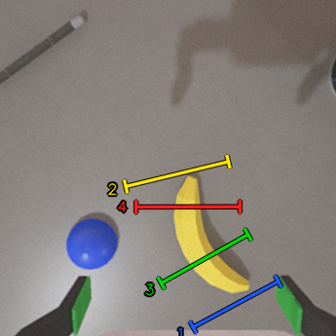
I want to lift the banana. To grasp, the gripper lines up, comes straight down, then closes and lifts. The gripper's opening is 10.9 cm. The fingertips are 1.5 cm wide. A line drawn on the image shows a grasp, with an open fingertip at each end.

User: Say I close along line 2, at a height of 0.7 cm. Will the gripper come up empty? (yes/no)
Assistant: yes
